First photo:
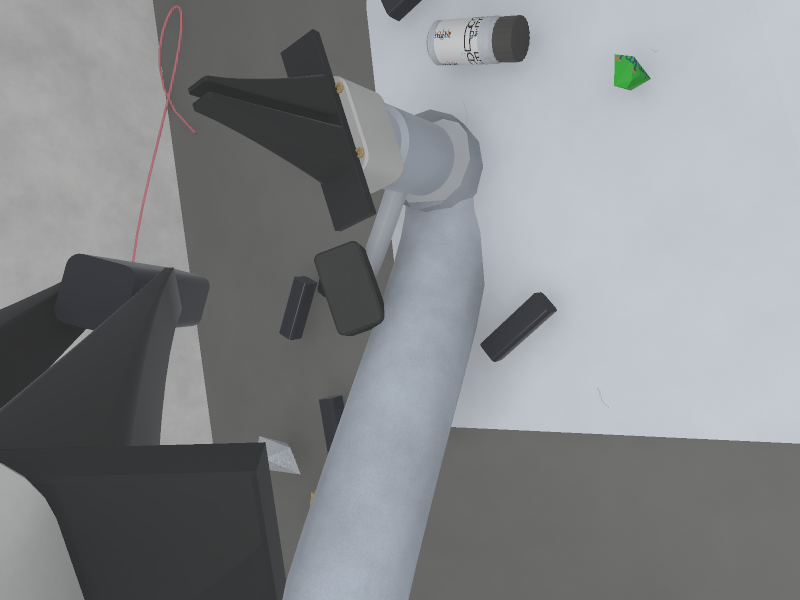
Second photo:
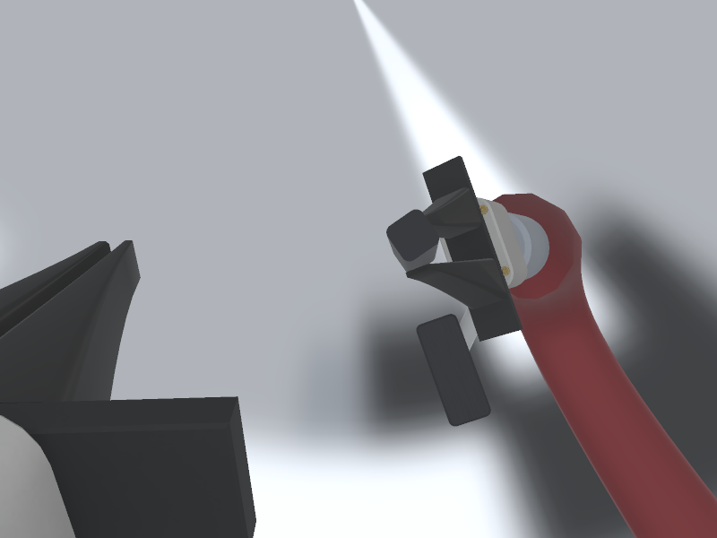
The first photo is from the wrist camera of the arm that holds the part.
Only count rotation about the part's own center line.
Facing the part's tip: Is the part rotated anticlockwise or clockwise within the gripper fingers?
anticlockwise
